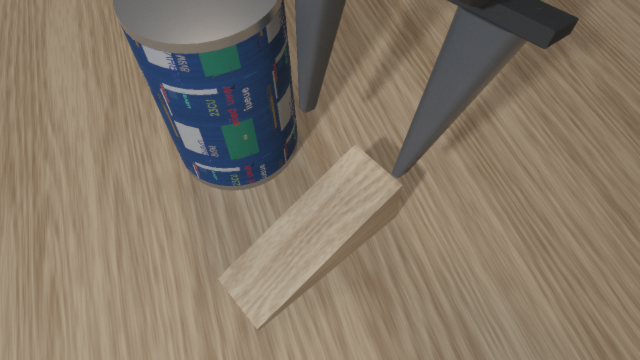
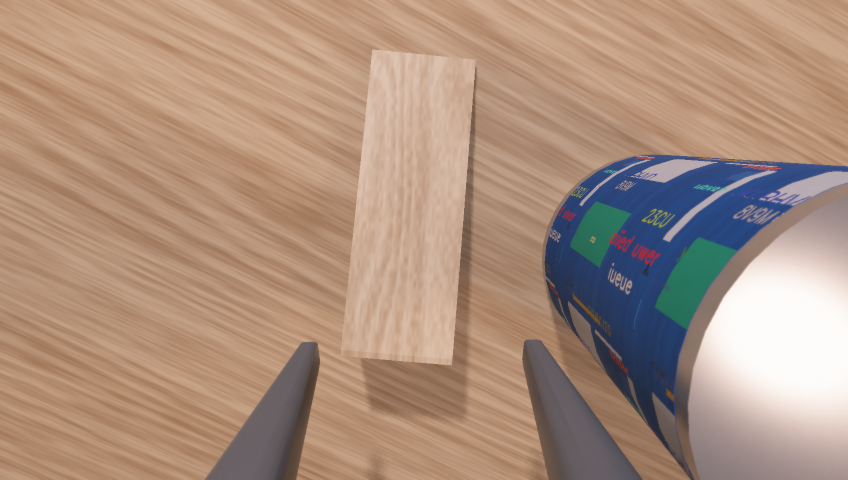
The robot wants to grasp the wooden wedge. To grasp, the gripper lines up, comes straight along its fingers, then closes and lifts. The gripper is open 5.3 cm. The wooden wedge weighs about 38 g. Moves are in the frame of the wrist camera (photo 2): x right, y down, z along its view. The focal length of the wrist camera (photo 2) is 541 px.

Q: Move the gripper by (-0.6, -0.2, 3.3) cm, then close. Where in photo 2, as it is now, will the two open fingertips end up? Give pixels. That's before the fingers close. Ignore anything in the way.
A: (321, 326) and (487, 325)

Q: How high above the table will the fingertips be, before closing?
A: 2.8 cm

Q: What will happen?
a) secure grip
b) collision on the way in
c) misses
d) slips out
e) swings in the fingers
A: a

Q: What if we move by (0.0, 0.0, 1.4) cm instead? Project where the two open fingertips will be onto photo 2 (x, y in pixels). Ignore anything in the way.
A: (328, 342) and (514, 340)

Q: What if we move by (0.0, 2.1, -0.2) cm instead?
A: (317, 437) and (524, 434)

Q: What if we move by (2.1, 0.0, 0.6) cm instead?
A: (400, 348) and (596, 346)

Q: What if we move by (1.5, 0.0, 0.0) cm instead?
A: (377, 352) and (581, 350)

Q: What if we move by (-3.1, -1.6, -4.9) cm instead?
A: (81, 320) and (395, 317)

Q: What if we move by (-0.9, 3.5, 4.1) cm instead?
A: (315, 431) and (472, 429)
